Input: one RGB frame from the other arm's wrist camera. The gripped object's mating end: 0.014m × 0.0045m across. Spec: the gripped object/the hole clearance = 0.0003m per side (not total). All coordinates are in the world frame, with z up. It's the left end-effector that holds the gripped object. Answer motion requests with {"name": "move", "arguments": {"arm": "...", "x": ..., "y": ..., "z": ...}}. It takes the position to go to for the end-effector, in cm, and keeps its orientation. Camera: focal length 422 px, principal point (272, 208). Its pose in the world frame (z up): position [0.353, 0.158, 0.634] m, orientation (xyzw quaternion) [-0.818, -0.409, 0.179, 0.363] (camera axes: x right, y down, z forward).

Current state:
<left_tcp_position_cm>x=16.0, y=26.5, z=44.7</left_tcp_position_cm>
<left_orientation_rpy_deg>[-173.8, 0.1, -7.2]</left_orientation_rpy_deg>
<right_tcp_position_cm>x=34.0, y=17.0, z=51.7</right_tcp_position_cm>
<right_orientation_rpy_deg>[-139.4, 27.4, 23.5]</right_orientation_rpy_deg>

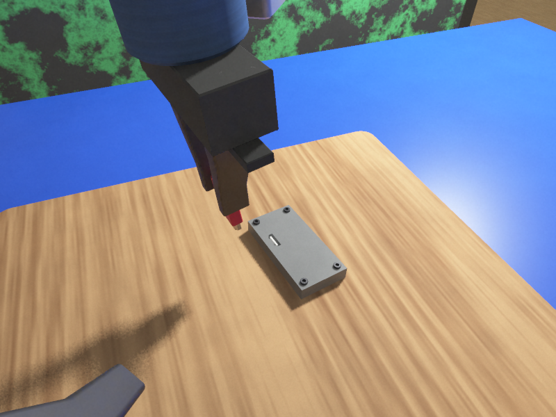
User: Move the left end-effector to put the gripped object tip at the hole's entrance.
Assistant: {"name": "move", "arguments": {"arm": "left", "x": 16.4, "y": 29.8, "z": 41.3}}
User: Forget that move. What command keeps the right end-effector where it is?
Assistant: {"name": "move", "arguments": {"arm": "right", "x": 34.0, "y": 17.0, "z": 51.7}}
